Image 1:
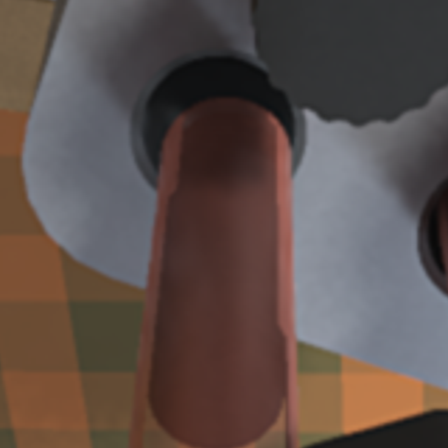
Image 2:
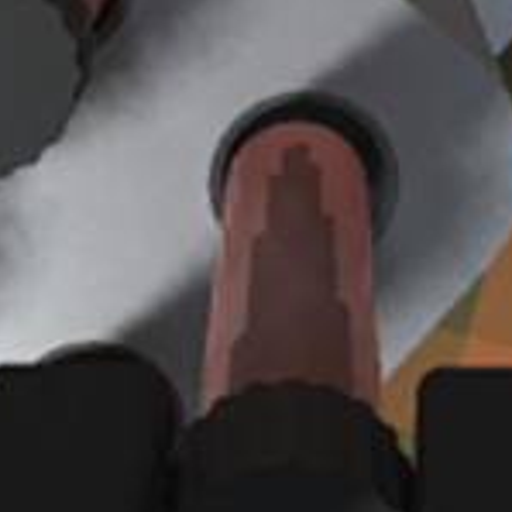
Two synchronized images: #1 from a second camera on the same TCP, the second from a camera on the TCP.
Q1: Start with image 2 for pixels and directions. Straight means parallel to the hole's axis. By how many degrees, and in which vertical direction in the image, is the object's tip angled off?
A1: 1.8° up
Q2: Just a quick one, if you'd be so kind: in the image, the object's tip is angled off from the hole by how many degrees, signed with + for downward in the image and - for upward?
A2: -1.8°
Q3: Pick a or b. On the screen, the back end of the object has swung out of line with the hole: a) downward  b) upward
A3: a
